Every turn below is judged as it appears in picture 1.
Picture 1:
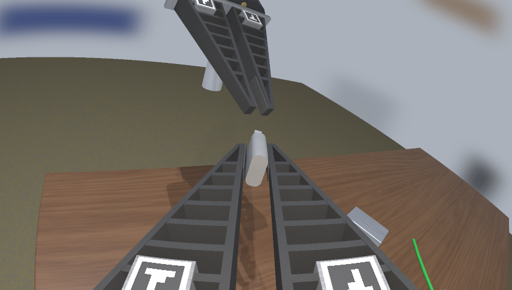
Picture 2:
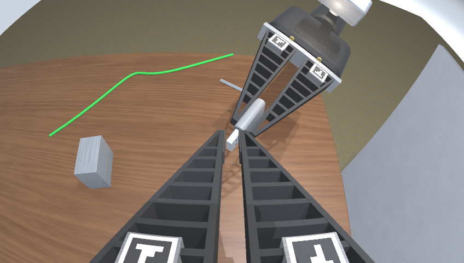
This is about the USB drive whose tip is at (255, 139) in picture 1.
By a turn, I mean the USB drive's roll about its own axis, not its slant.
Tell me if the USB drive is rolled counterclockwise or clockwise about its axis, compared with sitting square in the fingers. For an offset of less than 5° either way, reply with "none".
Clockwise
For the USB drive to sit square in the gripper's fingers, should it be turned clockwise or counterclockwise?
Counterclockwise
